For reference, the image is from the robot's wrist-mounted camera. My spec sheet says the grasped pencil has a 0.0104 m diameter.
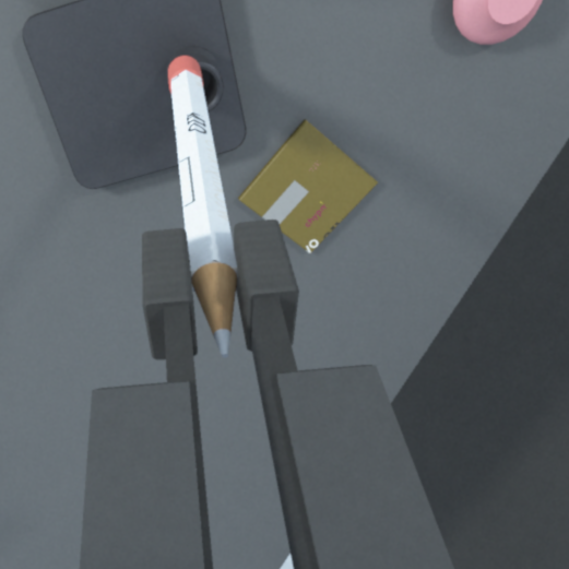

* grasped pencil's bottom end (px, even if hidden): (184, 71)
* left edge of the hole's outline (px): (181, 89)
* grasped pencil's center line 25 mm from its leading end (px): (189, 107)
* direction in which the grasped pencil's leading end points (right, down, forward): [-0.05, -0.72, 0.70]

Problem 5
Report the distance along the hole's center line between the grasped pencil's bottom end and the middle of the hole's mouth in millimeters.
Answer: Hard to tell when looking along the axis: about 0 to 17 mm. A look from the side would help.
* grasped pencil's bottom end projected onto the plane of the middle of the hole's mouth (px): (182, 67)
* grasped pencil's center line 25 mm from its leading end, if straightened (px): (189, 83)

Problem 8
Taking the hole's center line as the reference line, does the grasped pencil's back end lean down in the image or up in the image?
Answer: down

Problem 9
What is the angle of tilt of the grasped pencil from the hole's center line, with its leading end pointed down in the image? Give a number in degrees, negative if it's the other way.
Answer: -15

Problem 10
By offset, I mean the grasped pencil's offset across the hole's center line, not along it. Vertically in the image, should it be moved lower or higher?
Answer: Lower

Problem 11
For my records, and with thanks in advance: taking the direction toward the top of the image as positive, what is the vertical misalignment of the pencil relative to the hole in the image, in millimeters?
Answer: +7.0 mm

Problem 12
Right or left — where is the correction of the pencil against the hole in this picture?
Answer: Right

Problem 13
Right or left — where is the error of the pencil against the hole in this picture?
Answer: Left

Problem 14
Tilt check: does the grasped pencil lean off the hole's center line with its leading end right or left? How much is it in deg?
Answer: 0°

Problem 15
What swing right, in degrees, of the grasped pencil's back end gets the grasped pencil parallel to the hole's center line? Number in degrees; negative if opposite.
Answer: 0
